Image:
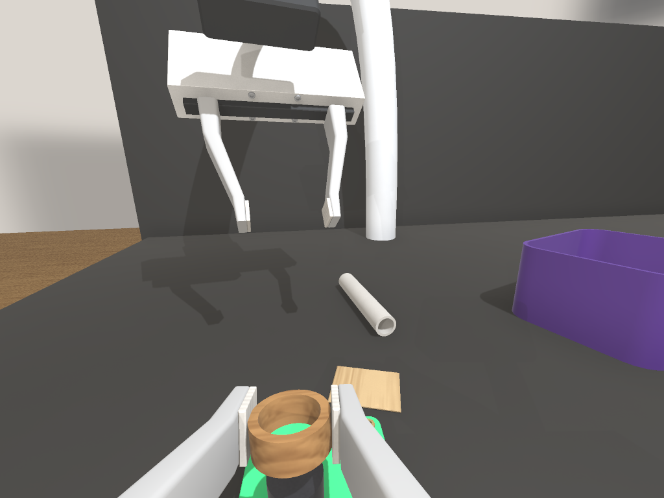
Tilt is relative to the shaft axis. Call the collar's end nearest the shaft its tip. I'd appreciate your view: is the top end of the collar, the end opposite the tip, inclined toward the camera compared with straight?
No

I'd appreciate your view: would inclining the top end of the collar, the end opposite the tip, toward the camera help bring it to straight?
Yes

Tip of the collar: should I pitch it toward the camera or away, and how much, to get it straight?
Away, 12°
